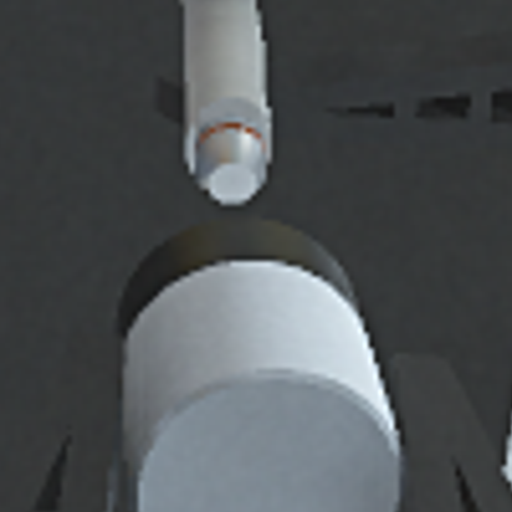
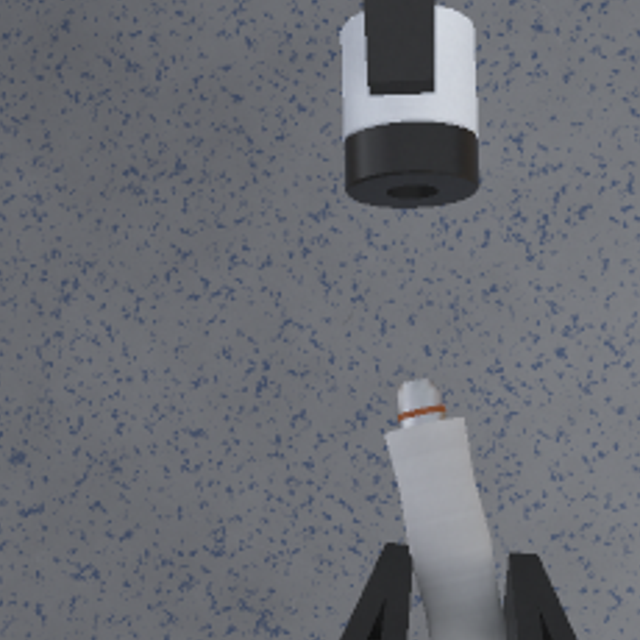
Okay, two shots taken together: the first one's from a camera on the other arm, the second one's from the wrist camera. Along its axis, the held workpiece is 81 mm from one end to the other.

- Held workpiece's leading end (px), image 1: (231, 183)
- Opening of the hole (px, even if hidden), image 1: (235, 323)
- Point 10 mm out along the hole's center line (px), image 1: (224, 265)
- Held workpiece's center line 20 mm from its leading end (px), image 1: (224, 68)
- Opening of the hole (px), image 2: (412, 192)
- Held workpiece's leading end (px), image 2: (415, 382)
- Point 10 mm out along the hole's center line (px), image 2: (414, 261)
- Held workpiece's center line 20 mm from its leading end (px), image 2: (445, 525)
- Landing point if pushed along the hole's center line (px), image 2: (408, 187)
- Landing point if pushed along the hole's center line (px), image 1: (264, 329)
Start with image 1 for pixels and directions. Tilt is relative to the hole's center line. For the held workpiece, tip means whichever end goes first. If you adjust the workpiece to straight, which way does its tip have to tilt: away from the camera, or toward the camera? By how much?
Toward the camera, 9 degrees
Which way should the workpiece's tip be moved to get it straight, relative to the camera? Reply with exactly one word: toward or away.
toward
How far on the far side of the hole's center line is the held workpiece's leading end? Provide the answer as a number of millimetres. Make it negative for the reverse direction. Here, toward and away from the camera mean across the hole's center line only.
1
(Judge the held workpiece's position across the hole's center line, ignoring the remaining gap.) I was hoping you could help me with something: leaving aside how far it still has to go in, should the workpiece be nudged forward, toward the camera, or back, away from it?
forward
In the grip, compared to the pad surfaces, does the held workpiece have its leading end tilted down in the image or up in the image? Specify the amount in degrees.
16° down
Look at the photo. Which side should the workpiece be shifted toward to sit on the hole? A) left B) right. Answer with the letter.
A
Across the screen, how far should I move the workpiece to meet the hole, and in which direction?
2 mm to the left
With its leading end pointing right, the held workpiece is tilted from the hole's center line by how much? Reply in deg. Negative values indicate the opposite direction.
-5
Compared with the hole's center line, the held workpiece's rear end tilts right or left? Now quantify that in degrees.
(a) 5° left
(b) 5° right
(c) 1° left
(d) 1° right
b
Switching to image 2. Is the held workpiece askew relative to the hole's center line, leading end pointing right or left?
Left
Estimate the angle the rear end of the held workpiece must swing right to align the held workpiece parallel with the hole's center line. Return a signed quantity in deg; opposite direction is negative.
-10
